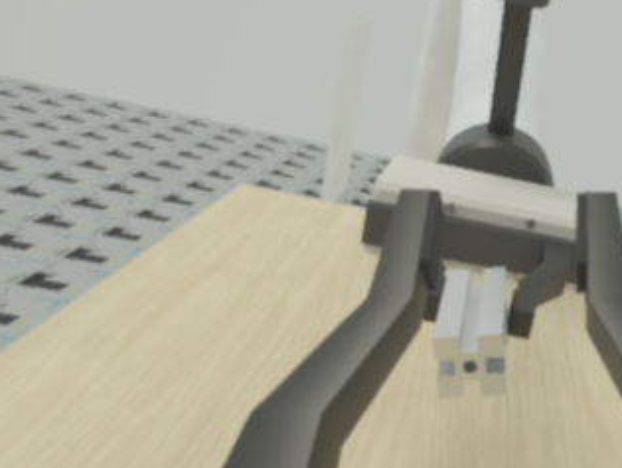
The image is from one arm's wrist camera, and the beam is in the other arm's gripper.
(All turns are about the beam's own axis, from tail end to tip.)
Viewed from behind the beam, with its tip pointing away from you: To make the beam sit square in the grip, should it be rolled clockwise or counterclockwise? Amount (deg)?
Counterclockwise, 15°
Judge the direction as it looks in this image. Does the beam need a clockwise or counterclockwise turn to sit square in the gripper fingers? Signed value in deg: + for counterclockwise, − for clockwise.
-15
